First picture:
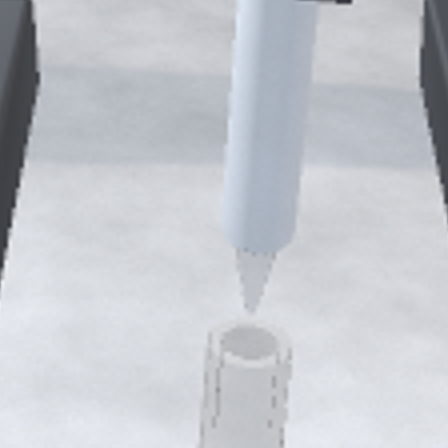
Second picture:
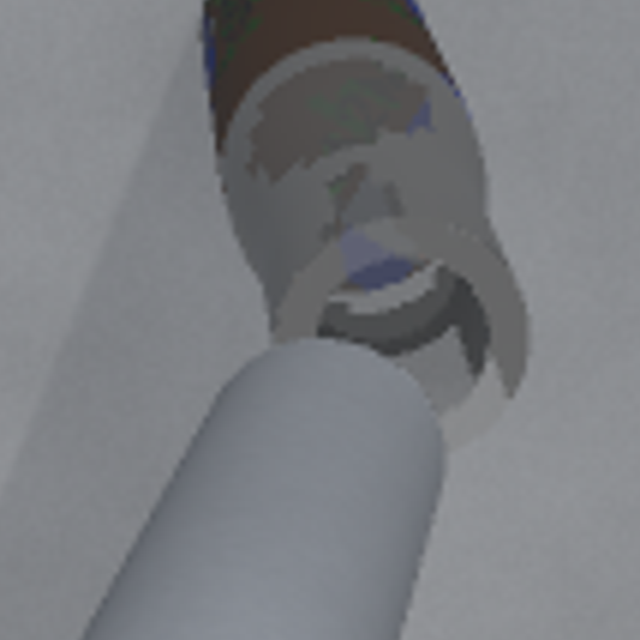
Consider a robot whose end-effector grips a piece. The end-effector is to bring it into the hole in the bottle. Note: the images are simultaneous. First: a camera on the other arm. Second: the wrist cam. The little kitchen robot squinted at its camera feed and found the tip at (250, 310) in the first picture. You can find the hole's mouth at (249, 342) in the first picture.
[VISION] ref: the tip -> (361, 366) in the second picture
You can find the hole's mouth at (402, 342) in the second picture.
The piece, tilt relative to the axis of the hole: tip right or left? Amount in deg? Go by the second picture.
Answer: right, 9.5°
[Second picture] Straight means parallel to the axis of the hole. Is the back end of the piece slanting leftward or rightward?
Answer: It slants leftward.
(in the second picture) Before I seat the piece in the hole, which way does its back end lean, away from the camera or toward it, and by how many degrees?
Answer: Toward the camera, by 5.3 degrees.
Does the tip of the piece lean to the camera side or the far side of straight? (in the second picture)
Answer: It leans to the far side, by 5.3°.
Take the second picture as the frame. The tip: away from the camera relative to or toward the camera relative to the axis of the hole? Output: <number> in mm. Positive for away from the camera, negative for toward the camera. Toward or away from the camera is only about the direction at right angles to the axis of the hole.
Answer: -2
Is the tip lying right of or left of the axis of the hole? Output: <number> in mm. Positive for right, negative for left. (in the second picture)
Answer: -3
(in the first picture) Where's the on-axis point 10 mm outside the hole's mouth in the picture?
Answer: (254, 296)
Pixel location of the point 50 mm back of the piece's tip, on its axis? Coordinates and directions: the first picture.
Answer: (270, 89)
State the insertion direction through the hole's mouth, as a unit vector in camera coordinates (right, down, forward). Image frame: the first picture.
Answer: [-0.08, 0.96, 0.27]
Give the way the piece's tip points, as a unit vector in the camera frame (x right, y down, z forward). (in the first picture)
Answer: [-0.07, 0.89, 0.44]
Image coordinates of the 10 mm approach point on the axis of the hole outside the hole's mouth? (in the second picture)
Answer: (417, 390)
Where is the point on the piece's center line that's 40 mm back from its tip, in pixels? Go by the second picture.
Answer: (273, 577)
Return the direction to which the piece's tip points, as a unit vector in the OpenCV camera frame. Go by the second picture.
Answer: [0.17, -0.32, 0.93]
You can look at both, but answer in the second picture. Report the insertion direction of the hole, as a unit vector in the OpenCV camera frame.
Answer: [-0.01, -0.36, 0.93]
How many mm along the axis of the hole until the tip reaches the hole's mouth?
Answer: 9 mm
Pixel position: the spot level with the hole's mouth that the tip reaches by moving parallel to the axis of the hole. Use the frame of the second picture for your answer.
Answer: (350, 323)
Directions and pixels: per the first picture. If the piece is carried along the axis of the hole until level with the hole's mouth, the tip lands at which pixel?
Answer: (246, 352)
